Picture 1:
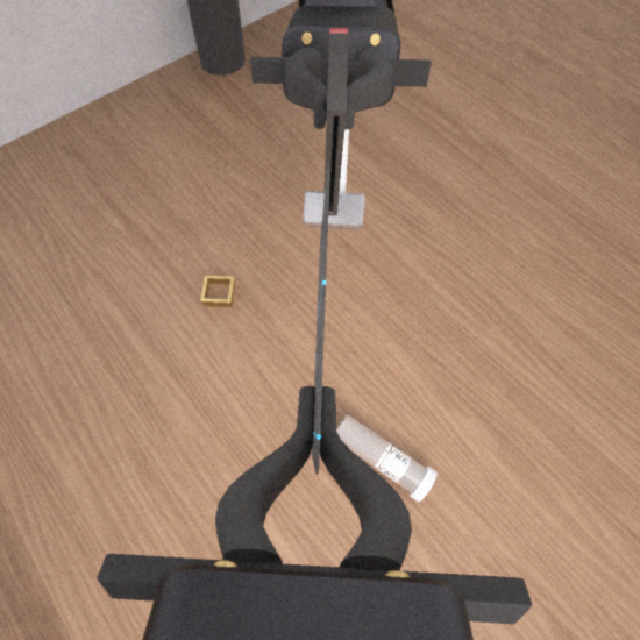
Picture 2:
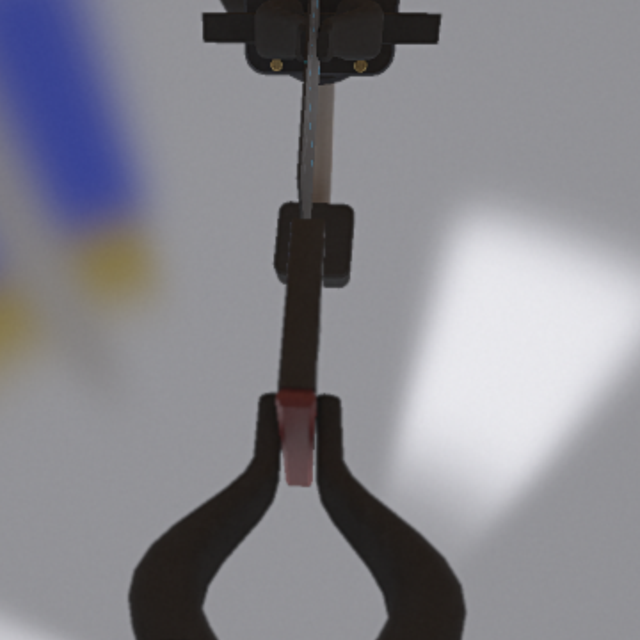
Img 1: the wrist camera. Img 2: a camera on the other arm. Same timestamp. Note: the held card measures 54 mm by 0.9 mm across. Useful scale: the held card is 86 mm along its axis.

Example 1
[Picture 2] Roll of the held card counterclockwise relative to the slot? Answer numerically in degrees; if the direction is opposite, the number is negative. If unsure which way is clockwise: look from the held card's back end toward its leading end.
-2
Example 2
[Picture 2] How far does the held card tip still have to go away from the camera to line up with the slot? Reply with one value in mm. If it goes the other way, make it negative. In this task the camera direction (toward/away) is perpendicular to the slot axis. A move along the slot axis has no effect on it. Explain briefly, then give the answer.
Leading end at (302, 233), slot at (307, 295)
Gap along the axis ≈ 29.9 mm
Pushed straight in, it lands at (295, 327)
Its miss has a component of 32.1 px farther from the camera
Scale that way ≈ 1.92 px/mm
Offset = 32.1 / 1.92 = 16.7 mm
Answer: -16.7
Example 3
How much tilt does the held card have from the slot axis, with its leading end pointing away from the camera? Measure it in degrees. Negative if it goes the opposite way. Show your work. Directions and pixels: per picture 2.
Leading end at (302, 233)
50 mm back along its center line: (311, 88)
If it were straight, that would be at (312, 103)
The difference has a component of 16.0 px closer to the camera
At about 2.53 px/mm, that's 16.0 / 2.53 = 6.3 mm
Its back end leans asin(6.3 / 50) = 7° that way, so its leading end points farther from the camera
Answer: 7
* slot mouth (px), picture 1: (332, 172)
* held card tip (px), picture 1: (324, 210)
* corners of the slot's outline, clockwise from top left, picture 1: (333, 117), (338, 117), (332, 211), (328, 211)
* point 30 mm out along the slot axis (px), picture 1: (331, 236)
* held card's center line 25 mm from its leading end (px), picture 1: (321, 278)
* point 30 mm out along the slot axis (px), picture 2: (314, 195)
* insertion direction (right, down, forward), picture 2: [-0.09, 0.90, -0.43]
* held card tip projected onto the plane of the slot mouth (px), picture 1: (326, 140)
